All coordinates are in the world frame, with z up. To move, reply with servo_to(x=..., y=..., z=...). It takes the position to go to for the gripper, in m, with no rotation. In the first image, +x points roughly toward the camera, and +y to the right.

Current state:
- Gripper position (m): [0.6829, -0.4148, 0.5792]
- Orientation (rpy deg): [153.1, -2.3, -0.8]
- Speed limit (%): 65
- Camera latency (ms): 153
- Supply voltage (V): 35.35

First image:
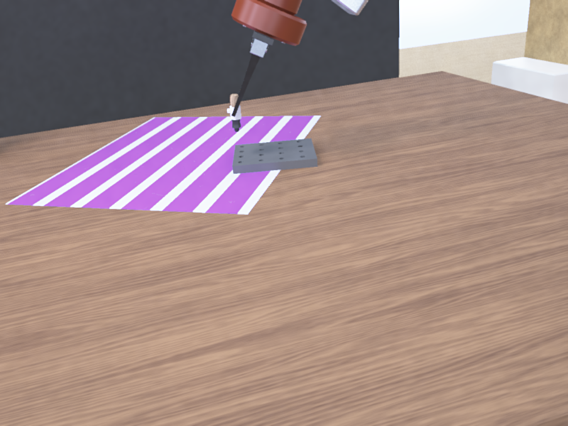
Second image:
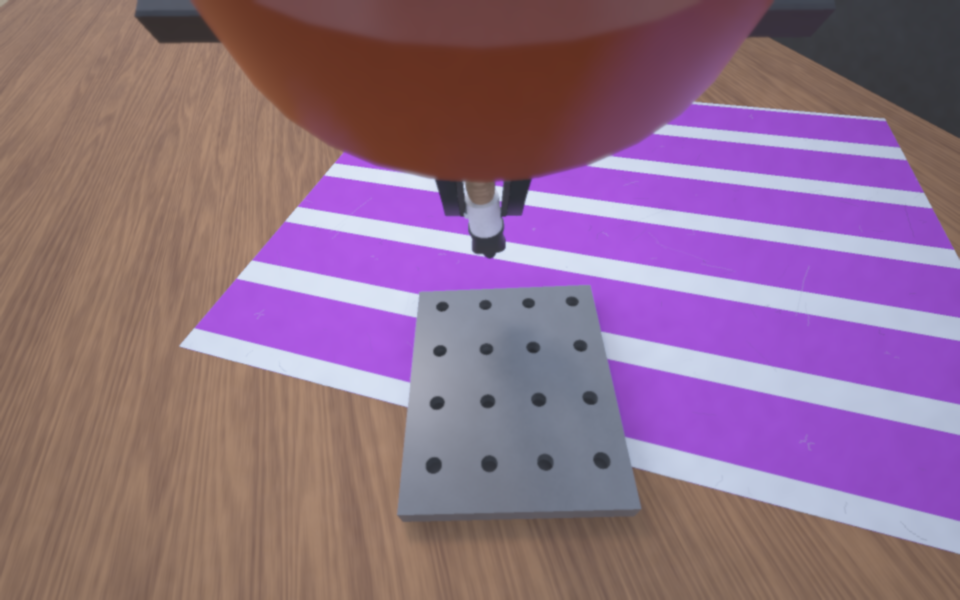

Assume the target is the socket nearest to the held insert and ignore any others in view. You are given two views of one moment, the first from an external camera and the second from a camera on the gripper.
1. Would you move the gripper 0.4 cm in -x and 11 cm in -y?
servo_to(x=0.6789, y=-0.5248, z=0.5792)
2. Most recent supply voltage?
35.35 V
